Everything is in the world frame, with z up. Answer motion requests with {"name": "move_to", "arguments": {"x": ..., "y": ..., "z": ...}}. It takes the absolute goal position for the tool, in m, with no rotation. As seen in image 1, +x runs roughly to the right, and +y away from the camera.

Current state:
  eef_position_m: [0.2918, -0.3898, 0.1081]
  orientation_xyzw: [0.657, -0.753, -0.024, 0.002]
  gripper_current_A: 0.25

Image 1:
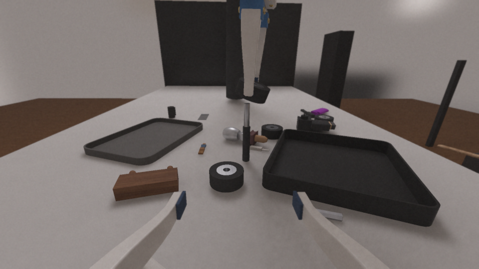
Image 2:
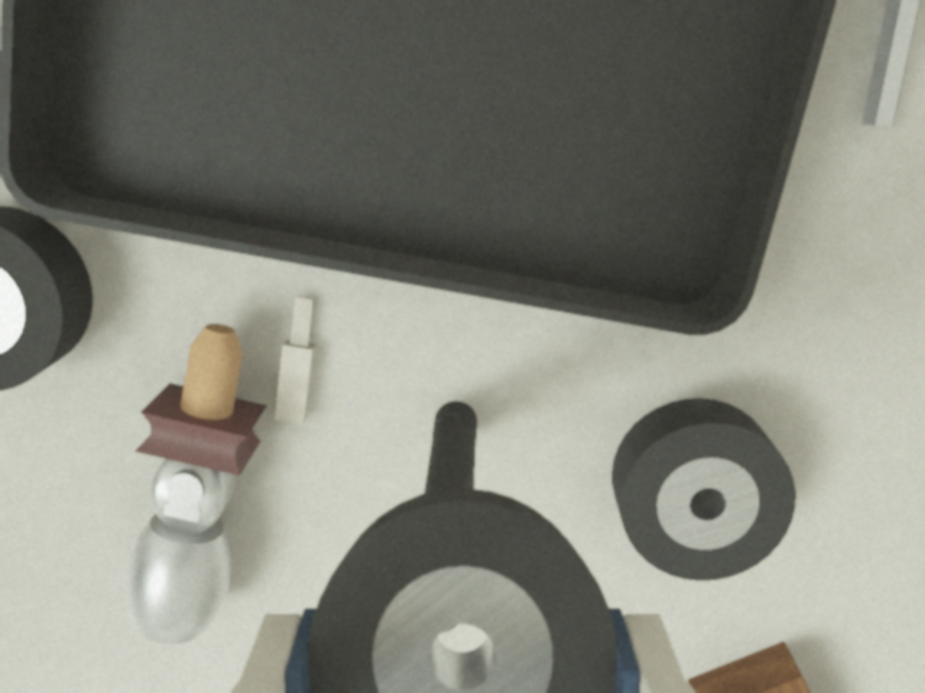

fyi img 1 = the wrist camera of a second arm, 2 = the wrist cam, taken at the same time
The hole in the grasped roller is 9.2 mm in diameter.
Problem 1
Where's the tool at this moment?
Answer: [0.2918, -0.3898, 0.1081]

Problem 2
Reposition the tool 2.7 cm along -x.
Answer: {"name": "move_to", "arguments": {"x": 0.2648, "y": -0.3898, "z": 0.1081}}
